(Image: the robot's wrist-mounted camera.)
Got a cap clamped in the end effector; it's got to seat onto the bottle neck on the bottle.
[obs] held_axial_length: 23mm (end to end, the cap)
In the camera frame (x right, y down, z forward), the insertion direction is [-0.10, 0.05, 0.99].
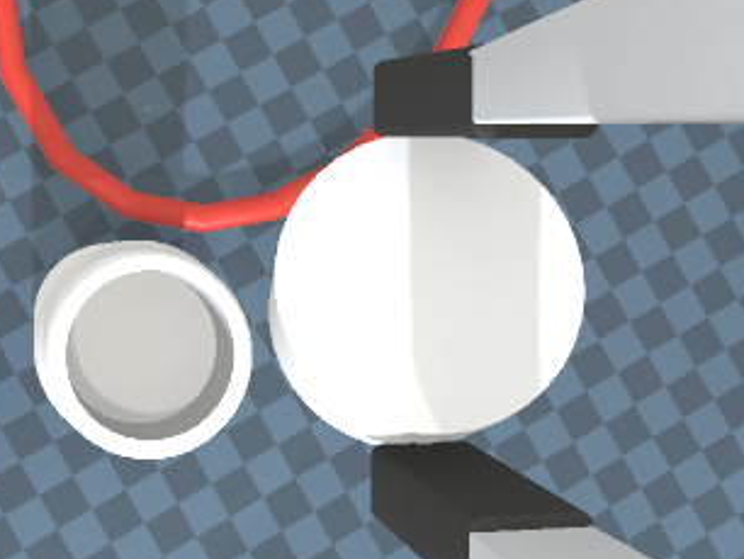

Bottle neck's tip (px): (150, 355)
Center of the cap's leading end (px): (401, 313)
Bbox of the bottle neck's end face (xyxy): [51, 255, 248, 455]
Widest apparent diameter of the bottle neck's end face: 200 px
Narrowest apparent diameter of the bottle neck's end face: 196 px
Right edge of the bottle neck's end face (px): (248, 354)
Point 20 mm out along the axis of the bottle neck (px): (165, 368)
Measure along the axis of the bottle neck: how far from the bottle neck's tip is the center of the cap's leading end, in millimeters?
Hard to tell when looking along the axis: probably 0 to 12 mm. A look from the side would settle it.
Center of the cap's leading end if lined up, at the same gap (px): (157, 361)
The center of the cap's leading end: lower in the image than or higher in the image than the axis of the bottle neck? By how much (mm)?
Higher, 5.7 mm
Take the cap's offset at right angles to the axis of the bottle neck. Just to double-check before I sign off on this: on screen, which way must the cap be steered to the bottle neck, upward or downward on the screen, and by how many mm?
Downward, 5.7 mm
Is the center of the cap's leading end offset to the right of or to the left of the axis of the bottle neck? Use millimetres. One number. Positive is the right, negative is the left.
31.4
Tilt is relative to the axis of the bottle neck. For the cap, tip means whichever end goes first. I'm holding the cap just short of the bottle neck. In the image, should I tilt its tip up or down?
Up
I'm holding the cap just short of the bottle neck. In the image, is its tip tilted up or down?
Down
